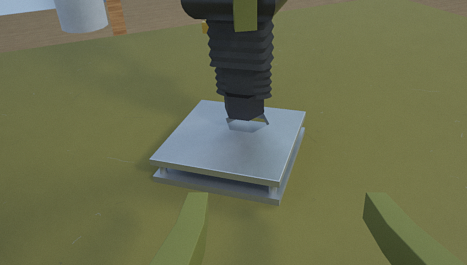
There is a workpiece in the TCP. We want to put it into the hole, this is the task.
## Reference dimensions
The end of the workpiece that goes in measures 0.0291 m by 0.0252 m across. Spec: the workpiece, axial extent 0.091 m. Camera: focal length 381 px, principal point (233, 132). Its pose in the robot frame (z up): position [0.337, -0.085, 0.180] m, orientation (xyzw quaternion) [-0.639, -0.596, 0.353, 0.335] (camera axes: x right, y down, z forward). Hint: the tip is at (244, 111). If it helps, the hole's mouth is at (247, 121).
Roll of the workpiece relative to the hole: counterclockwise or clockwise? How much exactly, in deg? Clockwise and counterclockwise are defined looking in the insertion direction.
0 deg
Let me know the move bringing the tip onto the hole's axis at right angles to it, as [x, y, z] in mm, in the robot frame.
[-4.4, 2.0, 0.0]
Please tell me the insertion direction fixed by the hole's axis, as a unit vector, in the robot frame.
[0.00, 0.00, -1.00]
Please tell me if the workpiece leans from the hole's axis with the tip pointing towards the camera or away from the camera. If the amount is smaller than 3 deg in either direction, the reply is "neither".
neither
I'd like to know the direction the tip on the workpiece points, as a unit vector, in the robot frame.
[0.00, 0.00, -1.00]
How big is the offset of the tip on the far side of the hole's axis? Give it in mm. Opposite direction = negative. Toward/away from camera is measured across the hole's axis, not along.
-4.5
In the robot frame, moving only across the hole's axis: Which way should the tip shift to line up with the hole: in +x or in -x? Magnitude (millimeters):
-x, 4.4 mm
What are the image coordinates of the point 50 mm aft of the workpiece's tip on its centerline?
(241, 42)
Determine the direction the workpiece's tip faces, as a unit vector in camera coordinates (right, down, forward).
[0.05, 0.85, 0.53]
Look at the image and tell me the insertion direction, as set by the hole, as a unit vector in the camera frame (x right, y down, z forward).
[0.05, 0.85, 0.53]
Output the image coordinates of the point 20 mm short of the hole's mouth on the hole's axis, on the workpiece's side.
(246, 96)
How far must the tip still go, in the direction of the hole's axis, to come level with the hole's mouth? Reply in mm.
10.4 mm
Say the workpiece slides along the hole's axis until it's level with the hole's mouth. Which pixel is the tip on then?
(244, 124)
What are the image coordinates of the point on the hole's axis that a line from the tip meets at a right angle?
(246, 108)
